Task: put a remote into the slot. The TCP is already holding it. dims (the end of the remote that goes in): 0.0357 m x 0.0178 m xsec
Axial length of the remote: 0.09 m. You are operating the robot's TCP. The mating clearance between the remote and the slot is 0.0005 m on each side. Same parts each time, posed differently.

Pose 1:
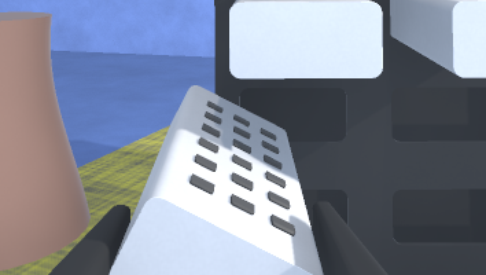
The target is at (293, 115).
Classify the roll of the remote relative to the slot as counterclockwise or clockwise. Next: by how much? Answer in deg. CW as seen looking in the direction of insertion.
Clockwise, 27.7°
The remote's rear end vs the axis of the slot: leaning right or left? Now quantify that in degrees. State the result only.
Right, 2.4°
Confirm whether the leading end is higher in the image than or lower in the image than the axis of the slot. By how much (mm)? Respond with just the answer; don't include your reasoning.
Lower, 2.6 mm
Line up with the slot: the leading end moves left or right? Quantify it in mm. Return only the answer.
Right, 21.6 mm
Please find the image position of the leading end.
(228, 131)
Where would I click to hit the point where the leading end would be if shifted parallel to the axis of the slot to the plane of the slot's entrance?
(230, 122)
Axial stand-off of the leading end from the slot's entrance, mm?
Unclear when looking along the axis: roughly 0 to 21 mm. A side view would settle it.

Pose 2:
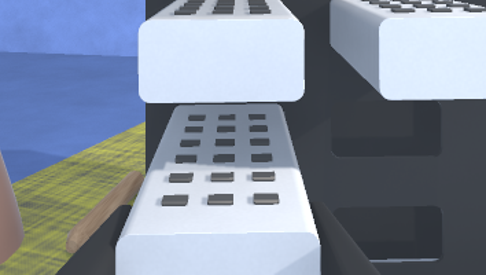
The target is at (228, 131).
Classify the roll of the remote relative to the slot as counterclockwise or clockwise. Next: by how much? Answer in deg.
0.0°
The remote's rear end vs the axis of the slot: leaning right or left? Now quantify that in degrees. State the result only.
0.0°
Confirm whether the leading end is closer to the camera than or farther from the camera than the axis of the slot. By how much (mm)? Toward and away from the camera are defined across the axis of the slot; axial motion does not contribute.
0.0 mm
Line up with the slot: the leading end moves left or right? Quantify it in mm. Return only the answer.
0.0 mm
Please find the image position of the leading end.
(228, 131)
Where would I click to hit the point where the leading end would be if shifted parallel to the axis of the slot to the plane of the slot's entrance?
(228, 131)
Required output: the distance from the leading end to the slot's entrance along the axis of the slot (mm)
0.1 mm

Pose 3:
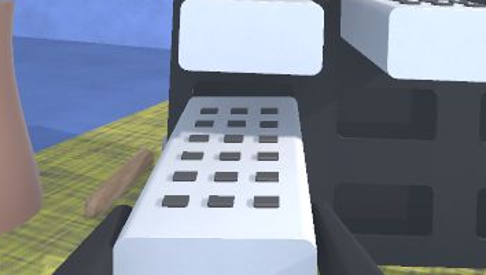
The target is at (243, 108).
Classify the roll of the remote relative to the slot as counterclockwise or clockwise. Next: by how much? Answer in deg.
Counterclockwise, 2.9°
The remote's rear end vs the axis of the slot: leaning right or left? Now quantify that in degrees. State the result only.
Left, 3.3°
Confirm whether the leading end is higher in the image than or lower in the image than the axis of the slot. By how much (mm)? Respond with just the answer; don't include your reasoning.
0.0 mm
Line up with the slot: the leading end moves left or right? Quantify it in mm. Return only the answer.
Right, 0.5 mm
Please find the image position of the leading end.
(242, 123)
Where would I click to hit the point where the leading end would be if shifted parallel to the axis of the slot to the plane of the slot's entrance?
(242, 108)
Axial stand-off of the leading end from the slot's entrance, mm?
Unclear when looking along the axis: roughly 7 to 30 mm. A side view would settle it.

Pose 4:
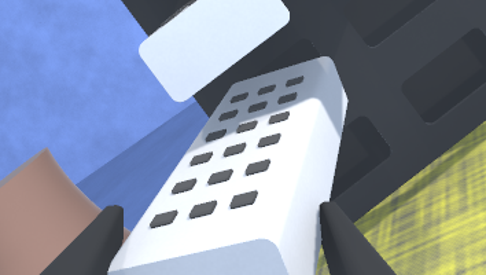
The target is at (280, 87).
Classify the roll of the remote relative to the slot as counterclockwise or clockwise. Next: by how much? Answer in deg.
Clockwise, 16.2°
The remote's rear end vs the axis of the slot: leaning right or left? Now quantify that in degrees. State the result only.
Left, 14.4°
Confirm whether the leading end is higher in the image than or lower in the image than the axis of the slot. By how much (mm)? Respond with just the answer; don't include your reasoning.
Higher, 2.0 mm
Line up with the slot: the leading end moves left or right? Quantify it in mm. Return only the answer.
Left, 0.9 mm
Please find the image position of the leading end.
(288, 95)
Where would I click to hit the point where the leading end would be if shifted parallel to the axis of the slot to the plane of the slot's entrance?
(283, 81)
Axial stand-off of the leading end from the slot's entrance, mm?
Unclear when looking along the axis: roughly 9 to 32 mm. A side view would settle it.

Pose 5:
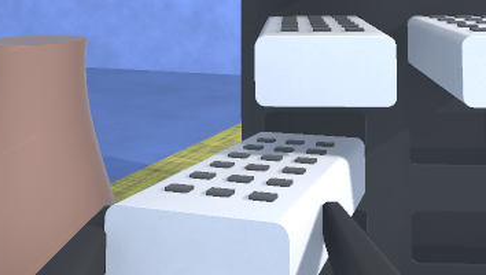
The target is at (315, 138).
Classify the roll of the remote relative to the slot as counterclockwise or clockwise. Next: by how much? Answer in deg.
0.0°
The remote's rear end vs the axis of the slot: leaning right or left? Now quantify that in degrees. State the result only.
Left, 14.0°
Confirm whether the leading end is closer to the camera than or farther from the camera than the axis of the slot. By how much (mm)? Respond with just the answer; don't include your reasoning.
Farther, 0.6 mm
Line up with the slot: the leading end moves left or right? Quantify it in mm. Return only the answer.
Right, 3.4 mm
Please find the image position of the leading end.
(308, 163)
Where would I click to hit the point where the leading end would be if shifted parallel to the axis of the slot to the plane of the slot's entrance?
(306, 140)
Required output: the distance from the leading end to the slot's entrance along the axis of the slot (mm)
26.1 mm
